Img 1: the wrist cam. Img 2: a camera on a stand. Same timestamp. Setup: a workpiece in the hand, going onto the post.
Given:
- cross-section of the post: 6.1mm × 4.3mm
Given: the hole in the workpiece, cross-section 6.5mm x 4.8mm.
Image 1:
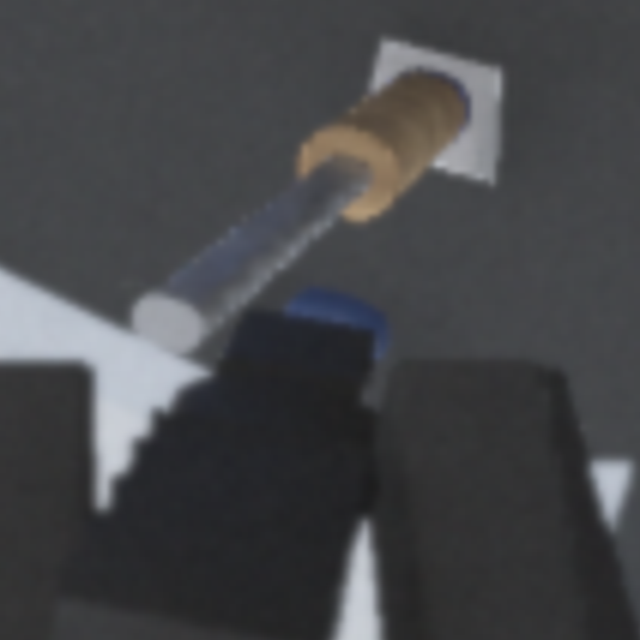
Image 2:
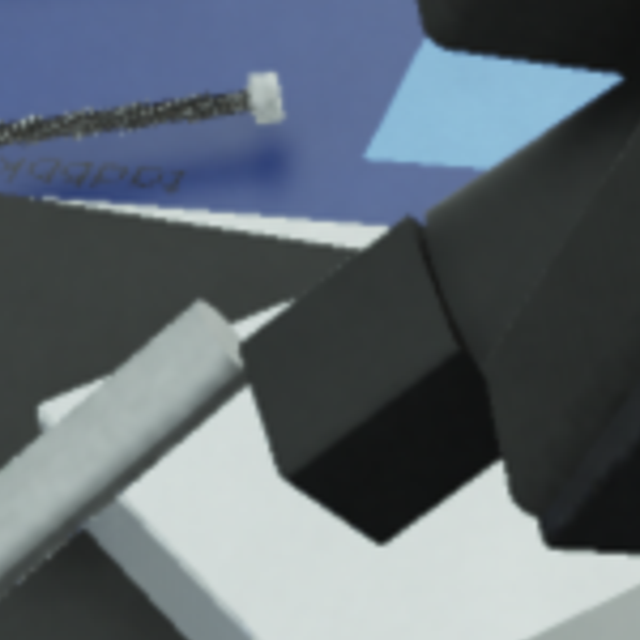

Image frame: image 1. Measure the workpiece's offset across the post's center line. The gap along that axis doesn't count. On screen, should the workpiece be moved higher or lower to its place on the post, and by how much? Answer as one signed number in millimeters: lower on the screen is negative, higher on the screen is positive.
+2 mm

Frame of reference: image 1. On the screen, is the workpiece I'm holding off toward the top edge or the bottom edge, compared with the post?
bottom

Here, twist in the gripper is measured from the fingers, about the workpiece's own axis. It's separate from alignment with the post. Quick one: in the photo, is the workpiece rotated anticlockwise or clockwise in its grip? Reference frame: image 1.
It's rotated clockwise in its grip.

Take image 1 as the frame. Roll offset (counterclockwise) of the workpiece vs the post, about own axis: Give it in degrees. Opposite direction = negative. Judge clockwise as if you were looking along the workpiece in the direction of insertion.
5

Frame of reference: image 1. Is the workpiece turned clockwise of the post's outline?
No.

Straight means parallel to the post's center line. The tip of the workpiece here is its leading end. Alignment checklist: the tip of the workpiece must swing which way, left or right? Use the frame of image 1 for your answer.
right

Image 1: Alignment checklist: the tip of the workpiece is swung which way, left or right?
left

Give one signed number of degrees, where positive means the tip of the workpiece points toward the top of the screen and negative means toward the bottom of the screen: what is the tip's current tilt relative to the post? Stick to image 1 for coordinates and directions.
3

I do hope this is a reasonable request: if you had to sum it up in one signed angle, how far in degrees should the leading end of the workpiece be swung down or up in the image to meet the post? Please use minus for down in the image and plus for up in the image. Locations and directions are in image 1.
-3°
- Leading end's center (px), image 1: (303, 368)
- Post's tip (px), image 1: (167, 323)
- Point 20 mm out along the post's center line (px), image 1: (81, 395)
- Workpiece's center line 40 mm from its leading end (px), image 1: (219, 591)
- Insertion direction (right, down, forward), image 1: [0.33, -0.23, 0.91]
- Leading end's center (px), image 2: (307, 447)
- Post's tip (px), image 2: (228, 339)
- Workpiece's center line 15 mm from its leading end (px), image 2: (525, 284)
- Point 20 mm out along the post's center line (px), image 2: (498, 106)
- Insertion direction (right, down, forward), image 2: [-0.77, 0.64, 0.08]
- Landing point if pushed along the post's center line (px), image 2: (288, 463)
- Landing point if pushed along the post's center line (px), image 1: (307, 364)
